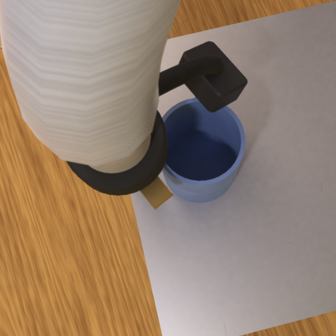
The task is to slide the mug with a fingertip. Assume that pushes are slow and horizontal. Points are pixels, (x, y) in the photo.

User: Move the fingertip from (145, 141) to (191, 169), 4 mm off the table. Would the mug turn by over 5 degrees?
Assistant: Yes.
